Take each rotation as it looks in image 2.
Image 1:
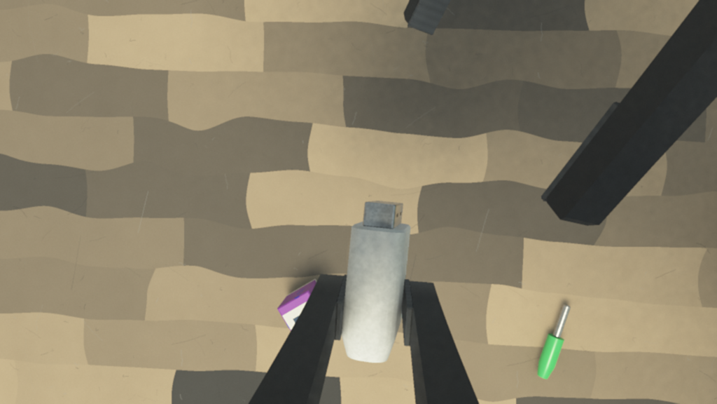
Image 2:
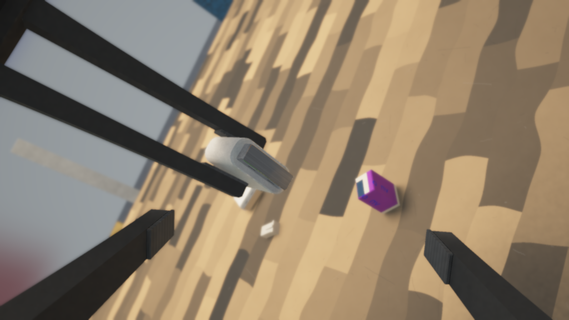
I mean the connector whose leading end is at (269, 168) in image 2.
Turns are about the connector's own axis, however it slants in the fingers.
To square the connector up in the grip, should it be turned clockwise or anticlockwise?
Anticlockwise
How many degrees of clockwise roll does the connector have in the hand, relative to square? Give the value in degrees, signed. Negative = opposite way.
6
